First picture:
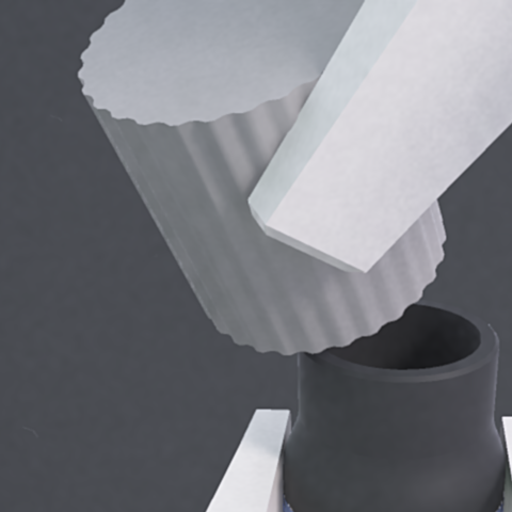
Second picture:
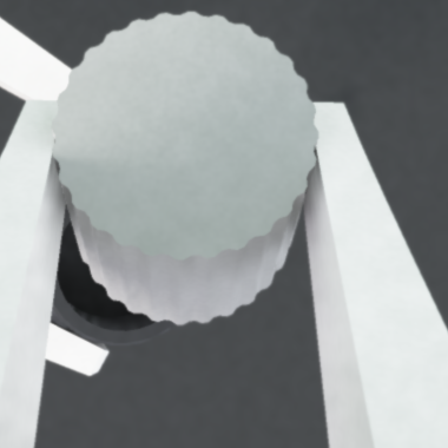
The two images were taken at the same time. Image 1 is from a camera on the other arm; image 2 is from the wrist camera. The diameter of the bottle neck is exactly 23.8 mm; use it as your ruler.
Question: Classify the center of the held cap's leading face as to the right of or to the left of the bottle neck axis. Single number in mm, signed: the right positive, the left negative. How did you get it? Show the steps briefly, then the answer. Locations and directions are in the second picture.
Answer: Leading end at (185, 215), bottle neck at (126, 260)
Gap along the axis ≈ 8.4 mm
Pushed straight on, it lands at (170, 208)
Its miss has a component of 44.0 px to the right
Scale that way ≈ 7.01 px/mm
Offset = 44.0 / 7.01 = 6.3 mm
So: 6.3
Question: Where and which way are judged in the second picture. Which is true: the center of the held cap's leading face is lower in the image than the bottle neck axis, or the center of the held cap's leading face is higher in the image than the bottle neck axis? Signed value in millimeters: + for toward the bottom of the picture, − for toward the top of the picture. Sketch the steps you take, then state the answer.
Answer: Leading end at (185, 215), bottle neck at (126, 260)
Gap along the axis ≈ 8.4 mm
Pushed straight on, it lands at (170, 208)
Its miss has a component of 50.1 px toward the top of the picture
Scale that way ≈ 7.14 px/mm
Offset = 50.1 / 7.14 = 7.0 mm
So: -7.0
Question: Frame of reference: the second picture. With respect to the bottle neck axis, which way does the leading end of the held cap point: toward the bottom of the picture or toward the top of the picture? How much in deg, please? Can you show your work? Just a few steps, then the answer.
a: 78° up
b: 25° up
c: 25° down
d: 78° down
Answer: Leading end at (185, 215)
30 mm back along its center line: (185, 131)
If it were straight, that would be at (252, 246)
The difference has a component of 114.1 px toward the top of the picture
At about 9.15 px/mm, that's 114.1 / 9.15 = 12.5 mm
Its back end leans asin(12.5 / 30) = 25° that way, so its leading end points toward the bottom of the picture
So: c
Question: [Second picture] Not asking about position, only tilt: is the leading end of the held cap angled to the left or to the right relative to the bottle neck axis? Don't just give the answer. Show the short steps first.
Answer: Leading end at (185, 215)
30 mm back along its center line: (185, 131)
If it were straight, that would be at (252, 246)
The difference has a component of 58.2 px to the left
At about 8.8 px/mm, that's 58.2 / 8.8 = 6.6 mm
Its back end leans asin(6.6 / 30) = 13° that way, so its leading end points to the right
So: Right
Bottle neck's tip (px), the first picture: (399, 333)
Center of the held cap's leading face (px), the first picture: (321, 258)
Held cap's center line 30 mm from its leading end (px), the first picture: (229, 29)
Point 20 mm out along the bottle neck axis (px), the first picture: (404, 166)
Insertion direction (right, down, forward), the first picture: [-0.05, 0.89, 0.45]
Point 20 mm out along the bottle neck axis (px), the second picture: (158, 285)
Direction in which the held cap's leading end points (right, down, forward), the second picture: [-0.05, 0.42, 0.91]
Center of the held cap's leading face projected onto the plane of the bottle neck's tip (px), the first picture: (322, 324)
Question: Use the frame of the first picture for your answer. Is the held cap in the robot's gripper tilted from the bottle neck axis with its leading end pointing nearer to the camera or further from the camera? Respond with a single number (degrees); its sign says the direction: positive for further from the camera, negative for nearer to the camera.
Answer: 24
